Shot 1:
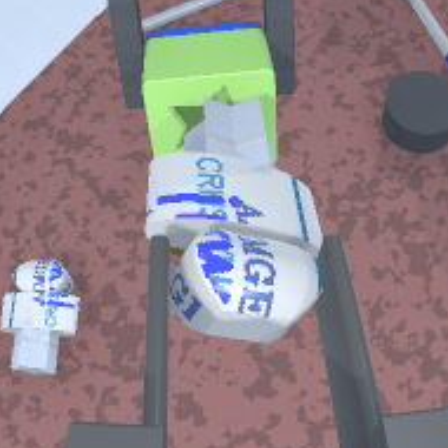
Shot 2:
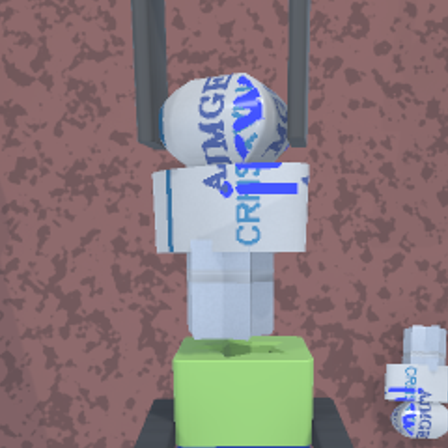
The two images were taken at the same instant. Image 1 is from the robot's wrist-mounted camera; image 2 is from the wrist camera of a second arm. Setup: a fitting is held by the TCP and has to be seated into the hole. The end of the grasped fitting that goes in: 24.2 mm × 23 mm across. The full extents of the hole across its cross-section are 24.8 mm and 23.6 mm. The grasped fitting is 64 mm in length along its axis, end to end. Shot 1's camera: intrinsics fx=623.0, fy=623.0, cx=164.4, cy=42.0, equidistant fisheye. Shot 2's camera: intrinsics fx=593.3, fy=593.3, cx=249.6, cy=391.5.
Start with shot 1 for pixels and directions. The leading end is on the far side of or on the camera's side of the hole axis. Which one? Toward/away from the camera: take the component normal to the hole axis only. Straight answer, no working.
Camera's side
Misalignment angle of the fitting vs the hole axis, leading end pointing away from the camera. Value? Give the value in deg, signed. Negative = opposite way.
-3
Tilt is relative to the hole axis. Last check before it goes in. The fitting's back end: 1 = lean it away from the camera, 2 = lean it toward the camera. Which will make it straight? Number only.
2
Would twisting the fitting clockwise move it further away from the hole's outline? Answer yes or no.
Yes
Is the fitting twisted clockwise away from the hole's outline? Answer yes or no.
Yes
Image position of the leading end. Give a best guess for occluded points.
(227, 124)
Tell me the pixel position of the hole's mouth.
(212, 126)
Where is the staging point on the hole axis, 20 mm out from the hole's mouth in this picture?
(216, 174)
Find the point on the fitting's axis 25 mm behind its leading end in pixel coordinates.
(234, 190)
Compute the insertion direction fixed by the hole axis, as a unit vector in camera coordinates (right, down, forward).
[0.01, -0.51, 0.86]
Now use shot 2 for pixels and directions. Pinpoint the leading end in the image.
(227, 335)
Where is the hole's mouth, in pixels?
(243, 347)
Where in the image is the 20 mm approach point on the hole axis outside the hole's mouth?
(243, 275)
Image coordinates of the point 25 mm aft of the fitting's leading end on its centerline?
(227, 241)
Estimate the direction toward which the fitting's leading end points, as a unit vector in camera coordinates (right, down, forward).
[0.00, 0.98, 0.22]
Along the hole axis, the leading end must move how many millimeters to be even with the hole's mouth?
4 mm
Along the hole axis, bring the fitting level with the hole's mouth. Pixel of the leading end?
(228, 349)
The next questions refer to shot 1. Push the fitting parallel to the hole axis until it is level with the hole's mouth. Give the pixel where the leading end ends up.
(226, 115)
